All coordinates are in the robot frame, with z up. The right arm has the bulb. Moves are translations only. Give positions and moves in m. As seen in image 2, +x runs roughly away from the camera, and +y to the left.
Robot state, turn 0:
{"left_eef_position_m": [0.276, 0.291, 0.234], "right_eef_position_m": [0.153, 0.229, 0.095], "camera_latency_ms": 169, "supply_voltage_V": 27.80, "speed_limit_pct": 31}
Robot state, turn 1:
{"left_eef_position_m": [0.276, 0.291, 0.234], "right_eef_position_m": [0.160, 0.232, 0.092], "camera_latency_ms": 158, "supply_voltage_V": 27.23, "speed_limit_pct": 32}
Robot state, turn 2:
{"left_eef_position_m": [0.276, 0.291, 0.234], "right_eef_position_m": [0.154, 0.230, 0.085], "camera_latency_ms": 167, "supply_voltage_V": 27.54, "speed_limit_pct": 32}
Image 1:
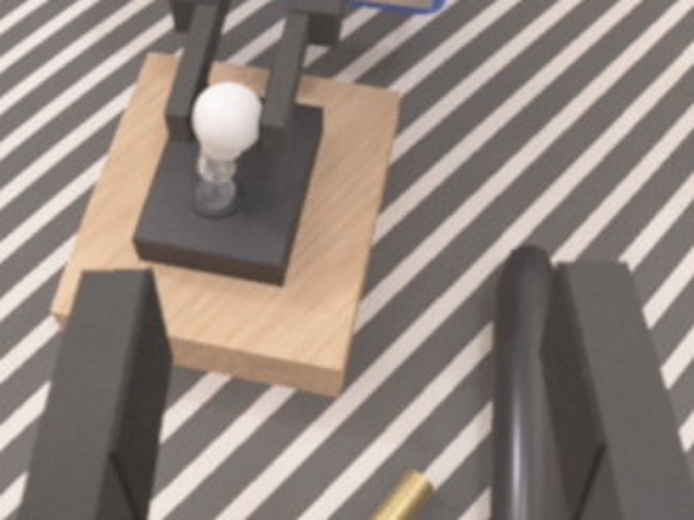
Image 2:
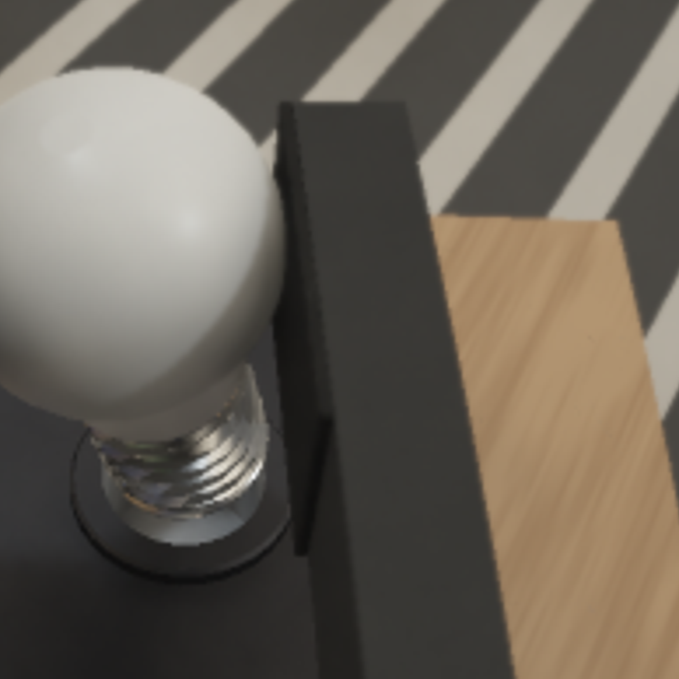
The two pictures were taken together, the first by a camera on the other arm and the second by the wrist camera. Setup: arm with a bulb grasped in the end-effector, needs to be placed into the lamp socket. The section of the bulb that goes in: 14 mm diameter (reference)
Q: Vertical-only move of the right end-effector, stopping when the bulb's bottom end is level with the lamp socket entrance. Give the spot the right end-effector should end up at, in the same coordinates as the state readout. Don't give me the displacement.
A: [0.154, 0.230, 0.075]
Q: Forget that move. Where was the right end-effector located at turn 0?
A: [0.153, 0.229, 0.095]
